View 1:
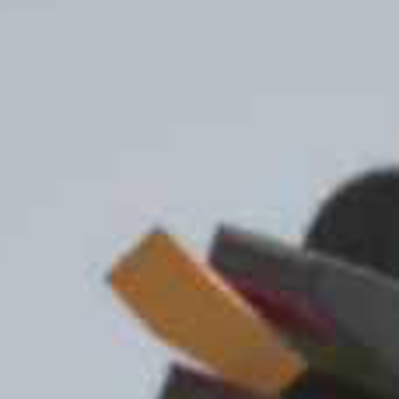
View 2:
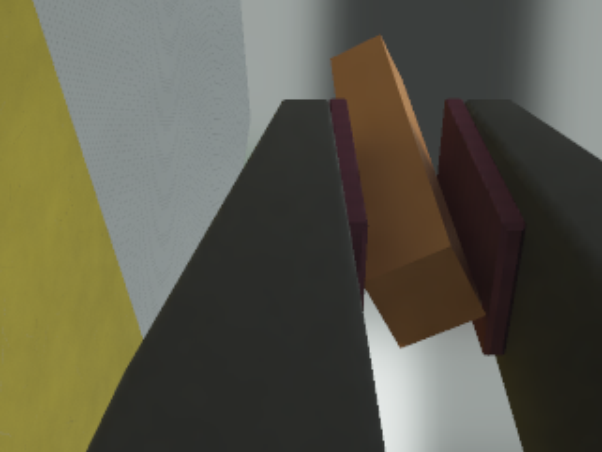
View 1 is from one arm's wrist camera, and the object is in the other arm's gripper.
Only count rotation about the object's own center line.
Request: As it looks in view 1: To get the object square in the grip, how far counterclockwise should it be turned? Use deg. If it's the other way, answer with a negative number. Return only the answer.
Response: 27.5
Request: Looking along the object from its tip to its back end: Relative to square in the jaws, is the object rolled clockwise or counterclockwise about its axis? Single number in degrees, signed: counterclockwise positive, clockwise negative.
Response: -27.5
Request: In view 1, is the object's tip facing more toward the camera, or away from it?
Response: Toward
